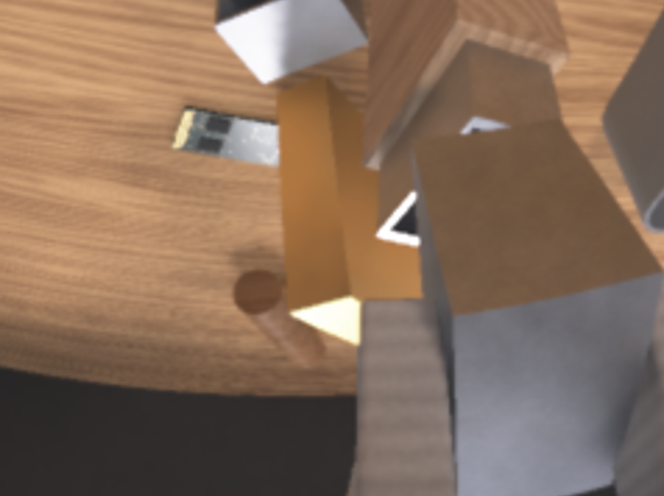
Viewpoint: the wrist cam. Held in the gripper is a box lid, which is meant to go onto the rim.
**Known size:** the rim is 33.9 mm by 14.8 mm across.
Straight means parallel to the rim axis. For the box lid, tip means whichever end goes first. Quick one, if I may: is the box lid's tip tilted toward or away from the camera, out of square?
Away

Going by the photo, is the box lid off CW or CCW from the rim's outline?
It's off 27° CCW.

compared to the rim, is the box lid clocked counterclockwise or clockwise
counterclockwise

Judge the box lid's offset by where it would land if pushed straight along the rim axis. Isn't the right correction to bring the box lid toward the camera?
No

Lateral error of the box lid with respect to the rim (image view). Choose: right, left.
Right

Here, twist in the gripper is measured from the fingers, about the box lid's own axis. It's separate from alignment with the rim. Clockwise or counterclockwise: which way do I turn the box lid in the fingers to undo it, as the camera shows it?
clockwise

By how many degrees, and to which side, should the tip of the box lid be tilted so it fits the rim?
9° to the right

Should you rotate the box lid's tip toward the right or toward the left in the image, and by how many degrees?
Toward the right, 9°
